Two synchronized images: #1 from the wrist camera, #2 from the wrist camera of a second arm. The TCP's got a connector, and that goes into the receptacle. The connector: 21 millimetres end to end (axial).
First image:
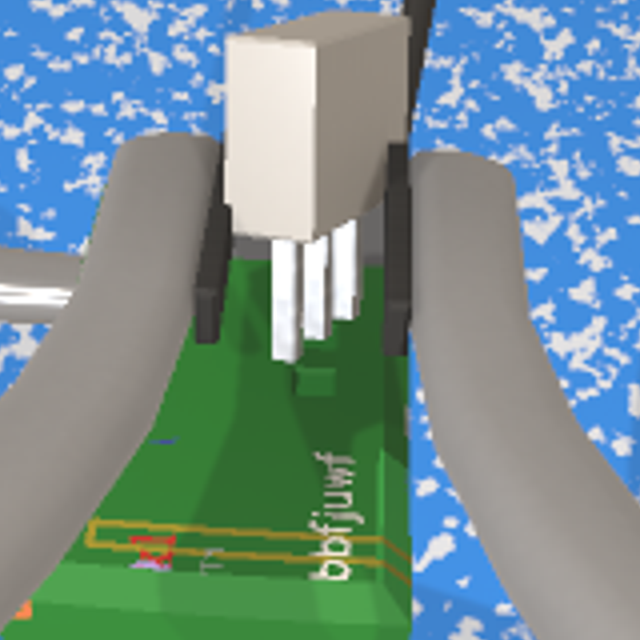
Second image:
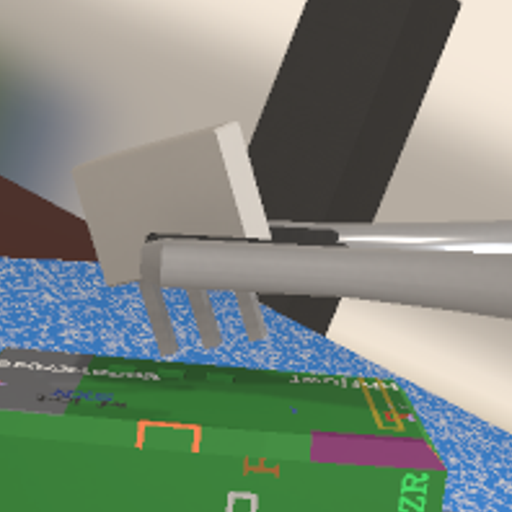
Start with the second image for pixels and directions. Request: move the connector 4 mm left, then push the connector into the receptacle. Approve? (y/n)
No. Tilt the connector's back end 21° right, pivoting on its tip. Roll it 21° counterclockwise, as seen from its back end. Then make that move, and guide it straight in.

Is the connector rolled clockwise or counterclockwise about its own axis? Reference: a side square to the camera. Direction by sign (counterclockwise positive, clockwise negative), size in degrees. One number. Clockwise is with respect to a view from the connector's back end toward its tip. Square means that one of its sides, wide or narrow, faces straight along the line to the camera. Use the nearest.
-27

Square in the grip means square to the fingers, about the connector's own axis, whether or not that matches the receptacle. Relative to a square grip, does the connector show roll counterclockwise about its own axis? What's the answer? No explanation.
no

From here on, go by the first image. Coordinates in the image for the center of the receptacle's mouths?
x=317, y=335

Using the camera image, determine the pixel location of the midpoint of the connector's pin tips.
x=318, y=335

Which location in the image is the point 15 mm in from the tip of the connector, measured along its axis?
x=321, y=120

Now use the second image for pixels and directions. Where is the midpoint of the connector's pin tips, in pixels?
x=213, y=345

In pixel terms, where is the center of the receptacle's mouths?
x=171, y=373

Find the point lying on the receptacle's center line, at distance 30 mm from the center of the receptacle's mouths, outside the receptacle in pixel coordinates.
x=195, y=78

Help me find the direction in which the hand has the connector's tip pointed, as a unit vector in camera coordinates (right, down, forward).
[0.27, 0.94, 0.21]

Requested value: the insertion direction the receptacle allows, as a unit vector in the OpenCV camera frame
[-0.09, 0.98, 0.18]

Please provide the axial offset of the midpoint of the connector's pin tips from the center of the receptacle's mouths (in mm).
3 mm

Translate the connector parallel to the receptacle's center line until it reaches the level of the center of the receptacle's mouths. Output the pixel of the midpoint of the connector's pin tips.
x=211, y=376

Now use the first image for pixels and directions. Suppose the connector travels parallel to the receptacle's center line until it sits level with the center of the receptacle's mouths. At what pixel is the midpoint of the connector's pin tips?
x=316, y=371
